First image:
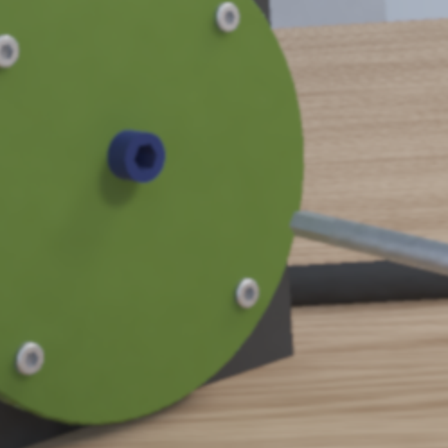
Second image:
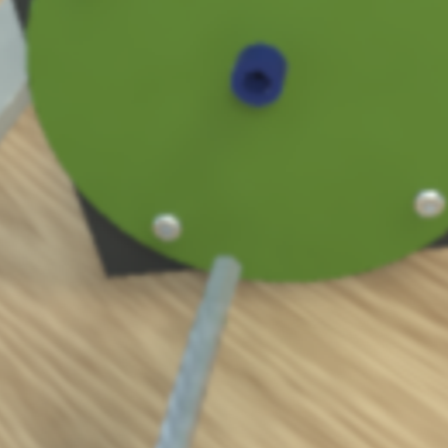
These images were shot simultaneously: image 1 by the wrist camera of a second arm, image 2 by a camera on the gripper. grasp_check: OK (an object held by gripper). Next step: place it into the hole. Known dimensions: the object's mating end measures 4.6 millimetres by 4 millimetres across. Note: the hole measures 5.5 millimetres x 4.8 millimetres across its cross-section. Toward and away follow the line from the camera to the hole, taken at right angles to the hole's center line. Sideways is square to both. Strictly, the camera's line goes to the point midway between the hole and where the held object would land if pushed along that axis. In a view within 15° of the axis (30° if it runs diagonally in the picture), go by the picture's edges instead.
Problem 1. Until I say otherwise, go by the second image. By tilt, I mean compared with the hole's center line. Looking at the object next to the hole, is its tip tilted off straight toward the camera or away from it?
Its tip is tilted off toward the camera.
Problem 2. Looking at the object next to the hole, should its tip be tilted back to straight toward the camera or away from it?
Its tip should be tilted back away from the camera.
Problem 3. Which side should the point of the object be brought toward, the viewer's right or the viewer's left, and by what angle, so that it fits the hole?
The viewer's left, 3°
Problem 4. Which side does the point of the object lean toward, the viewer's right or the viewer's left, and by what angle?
The viewer's right, 3°
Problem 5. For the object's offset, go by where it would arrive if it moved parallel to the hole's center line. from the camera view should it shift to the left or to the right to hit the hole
to the left
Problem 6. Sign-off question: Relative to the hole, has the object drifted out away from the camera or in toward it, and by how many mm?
Out away from the camera, 6.6 mm
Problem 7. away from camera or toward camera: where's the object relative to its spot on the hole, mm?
away from camera, 6.6 mm
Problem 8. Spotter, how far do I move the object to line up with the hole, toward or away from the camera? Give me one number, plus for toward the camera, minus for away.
+6.6 mm
